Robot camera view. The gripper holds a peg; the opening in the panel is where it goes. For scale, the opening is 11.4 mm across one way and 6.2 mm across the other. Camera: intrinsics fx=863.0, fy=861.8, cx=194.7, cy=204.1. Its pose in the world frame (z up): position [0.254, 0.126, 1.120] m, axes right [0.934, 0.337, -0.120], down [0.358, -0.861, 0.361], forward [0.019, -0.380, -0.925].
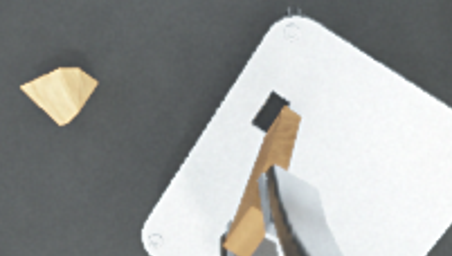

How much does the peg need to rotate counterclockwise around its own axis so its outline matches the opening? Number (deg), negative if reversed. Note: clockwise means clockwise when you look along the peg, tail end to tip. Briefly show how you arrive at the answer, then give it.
Across its tip, its midline runs from (274, 121) to (291, 132)
Matched to the opening, that would run from (274, 121) to (291, 132)
So it's rolled about 0°
So: 0

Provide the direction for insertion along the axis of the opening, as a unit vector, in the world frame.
[0.00, 0.00, -1.00]

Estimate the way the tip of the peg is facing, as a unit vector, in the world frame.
[0.06, 0.03, -1.00]

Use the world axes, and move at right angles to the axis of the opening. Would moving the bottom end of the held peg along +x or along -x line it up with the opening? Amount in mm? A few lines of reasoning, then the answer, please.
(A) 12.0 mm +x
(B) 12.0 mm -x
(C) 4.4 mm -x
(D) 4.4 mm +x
Move right ≈ -3.8 mm, along [0.96, 0.26, 0.00]
Move to the far side ≈ -2.8 mm, along [0.26, -0.96, 0.00]
x: -3.8 × 0.96 + -2.8 × 0.26 = -4.4 mm
So: C

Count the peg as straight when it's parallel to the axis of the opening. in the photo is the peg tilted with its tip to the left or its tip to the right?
right

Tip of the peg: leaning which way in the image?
Right

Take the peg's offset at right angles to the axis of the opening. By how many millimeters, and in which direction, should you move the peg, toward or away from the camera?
2.8 mm toward the camera

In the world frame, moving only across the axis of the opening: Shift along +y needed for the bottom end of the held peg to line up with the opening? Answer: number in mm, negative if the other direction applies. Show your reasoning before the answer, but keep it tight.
Move right ≈ -3.8 mm, along [0.96, 0.26, 0.00]
Move to the far side ≈ -2.8 mm, along [0.26, -0.96, 0.00]
y: -3.8 × 0.26 + -2.8 × -0.96 = 1.7 mm
So: 1.7

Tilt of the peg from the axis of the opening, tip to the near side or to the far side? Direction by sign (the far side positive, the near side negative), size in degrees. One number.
-1
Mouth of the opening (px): (270, 113)
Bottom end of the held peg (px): (283, 126)
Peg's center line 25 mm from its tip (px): (274, 154)
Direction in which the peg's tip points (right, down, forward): [0.18, -0.37, 0.91]
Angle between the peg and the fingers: 12 deg
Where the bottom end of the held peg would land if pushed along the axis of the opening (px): (283, 124)
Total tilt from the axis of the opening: 4 deg
